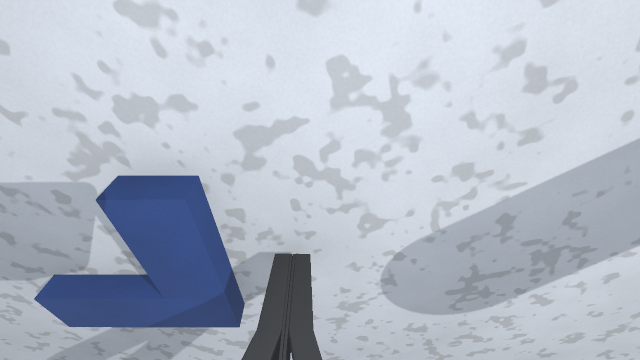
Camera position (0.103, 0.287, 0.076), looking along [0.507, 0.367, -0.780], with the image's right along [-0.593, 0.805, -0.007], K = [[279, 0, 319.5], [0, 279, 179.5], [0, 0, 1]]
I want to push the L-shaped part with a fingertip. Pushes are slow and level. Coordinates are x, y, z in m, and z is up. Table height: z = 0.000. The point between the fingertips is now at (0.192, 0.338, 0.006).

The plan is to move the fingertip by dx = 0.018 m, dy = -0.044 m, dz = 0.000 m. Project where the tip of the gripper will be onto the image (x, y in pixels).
(177, 249)

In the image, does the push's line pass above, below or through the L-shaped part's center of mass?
Above it

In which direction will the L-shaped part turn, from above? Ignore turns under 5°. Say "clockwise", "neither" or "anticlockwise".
anticlockwise

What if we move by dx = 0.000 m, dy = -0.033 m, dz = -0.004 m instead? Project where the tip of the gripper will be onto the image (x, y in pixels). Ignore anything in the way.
(224, 229)

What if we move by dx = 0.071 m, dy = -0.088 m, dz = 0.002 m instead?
(32, 276)

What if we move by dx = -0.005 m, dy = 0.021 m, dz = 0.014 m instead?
(340, 308)
